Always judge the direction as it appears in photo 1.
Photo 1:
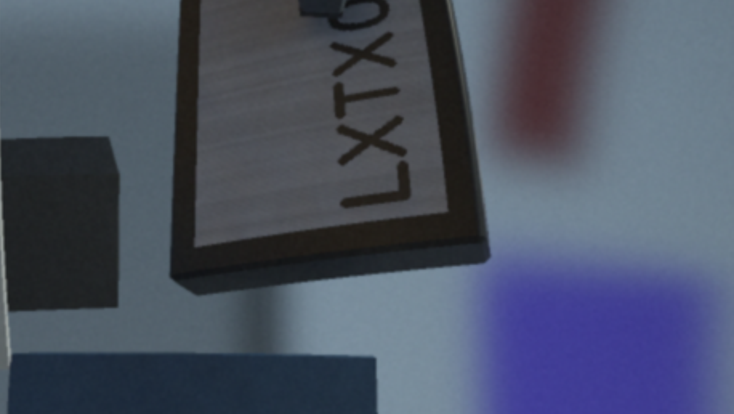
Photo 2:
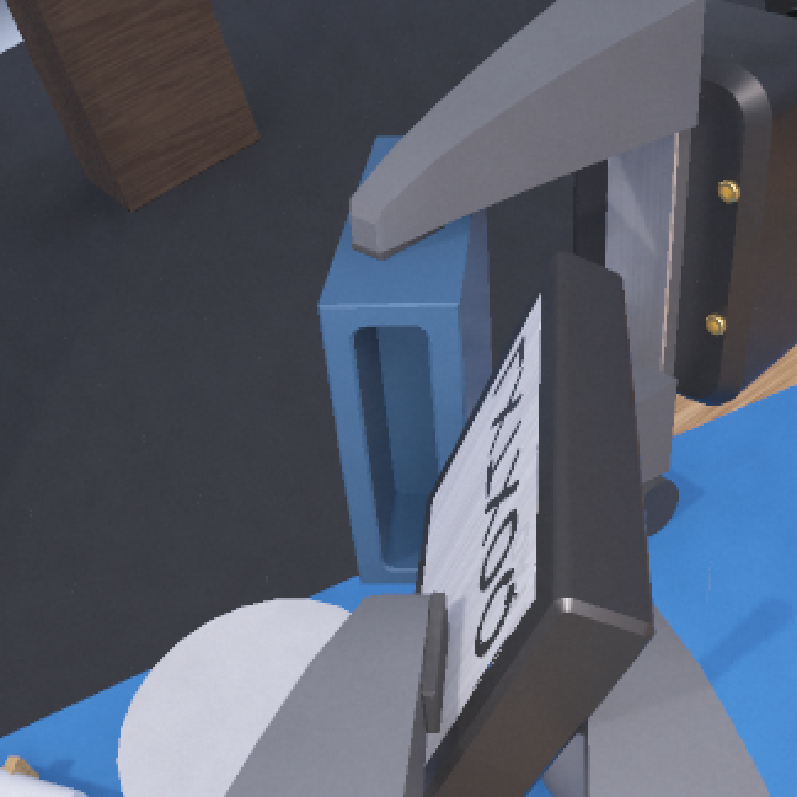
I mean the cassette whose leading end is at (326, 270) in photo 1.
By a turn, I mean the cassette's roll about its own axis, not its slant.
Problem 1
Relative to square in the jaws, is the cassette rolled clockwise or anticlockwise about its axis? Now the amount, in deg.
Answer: anticlockwise, 24.6°
